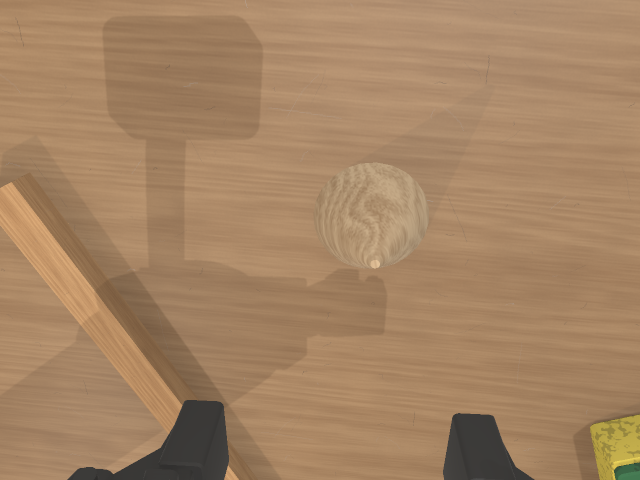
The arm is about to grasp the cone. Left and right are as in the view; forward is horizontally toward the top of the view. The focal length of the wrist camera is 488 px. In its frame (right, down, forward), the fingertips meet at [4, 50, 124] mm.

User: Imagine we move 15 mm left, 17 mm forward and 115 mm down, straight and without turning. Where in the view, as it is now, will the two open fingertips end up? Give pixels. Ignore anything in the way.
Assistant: [248, 203] and [371, 207]

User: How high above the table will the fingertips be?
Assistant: -3 mm

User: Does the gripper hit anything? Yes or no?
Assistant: Yes
